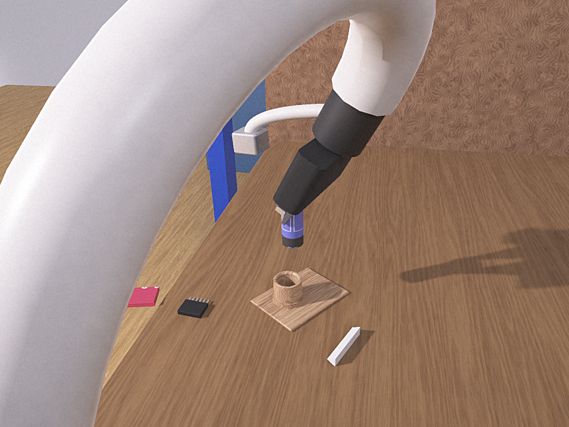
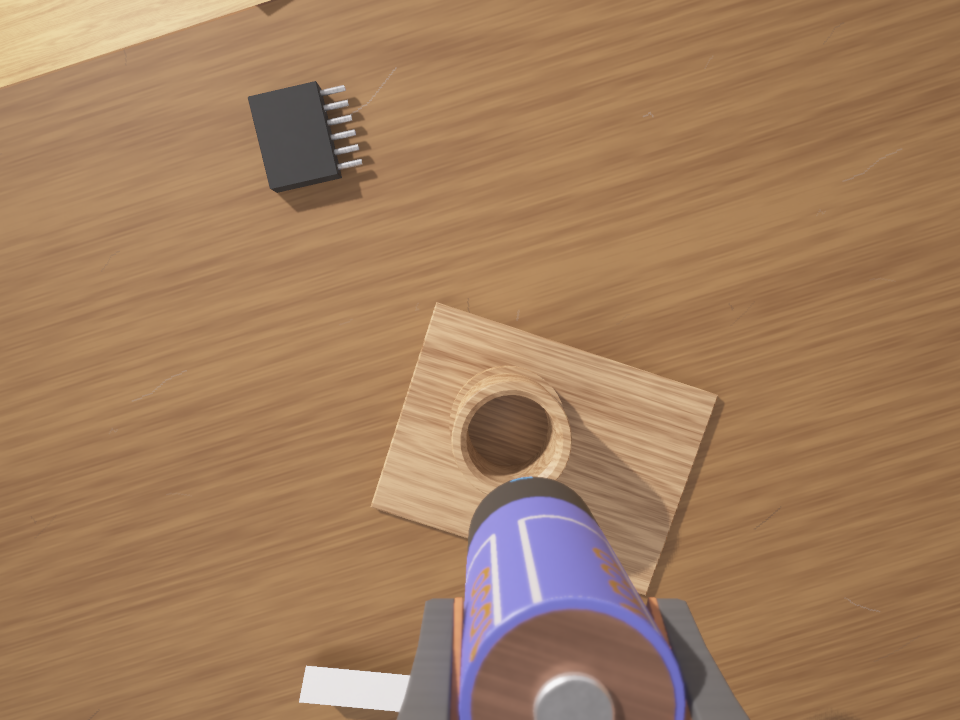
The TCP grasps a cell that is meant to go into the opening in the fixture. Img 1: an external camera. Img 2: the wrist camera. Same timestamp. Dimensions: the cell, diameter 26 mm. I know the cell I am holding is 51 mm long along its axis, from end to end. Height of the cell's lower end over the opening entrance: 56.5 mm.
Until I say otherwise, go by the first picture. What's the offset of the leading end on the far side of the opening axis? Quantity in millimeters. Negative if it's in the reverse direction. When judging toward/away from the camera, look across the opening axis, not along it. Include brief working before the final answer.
The first picture: leading end at (292, 242), opening at (287, 279)
The second picture: leading end at (532, 539), opening at (511, 441)
Let g be the gap along the axis, d the offset away from the first picture's camera, and s the offset to the right in the first picture
s ≈ 7.3 mm
In the first picture it looks 43.5 mm out along the axis: 0.8 g + 0.6 d = 43.5
In the second picture it looks -1.0 mm across the axis (right is positive): 0.97 d + 0.25 s = -1.0
Solving: g = 56.6 mm, d = -2.9 mm
=> -2.9
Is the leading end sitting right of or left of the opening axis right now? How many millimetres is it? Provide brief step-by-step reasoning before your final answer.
Leading end at (292, 242), opening at (287, 279)
Gap along the axis ≈ 56.5 mm
Pushed straight in, it lands at (293, 280)
Its miss has a component of 5.7 px right
Scale that way ≈ 0.79 px/mm
Offset = 5.7 / 0.79 = 7.2 mm
=> Right, 7.2 mm
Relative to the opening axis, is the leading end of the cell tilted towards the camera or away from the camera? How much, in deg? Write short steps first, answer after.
If it were straight, the cell would be seen about 58° from end-on
It's seen about 58° from end-on
Its tail end leans 58 - 58 = 0°
=> 0°
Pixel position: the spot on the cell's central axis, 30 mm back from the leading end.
(292, 221)
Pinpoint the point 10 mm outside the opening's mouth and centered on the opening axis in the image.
(287, 272)
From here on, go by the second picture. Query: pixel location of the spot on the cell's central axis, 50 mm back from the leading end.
(572, 708)
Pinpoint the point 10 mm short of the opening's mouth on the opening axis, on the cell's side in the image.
(513, 448)
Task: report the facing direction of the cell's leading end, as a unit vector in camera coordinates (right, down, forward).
[0.00, -0.07, 1.00]
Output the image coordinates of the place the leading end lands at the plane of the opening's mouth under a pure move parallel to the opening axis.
(515, 466)
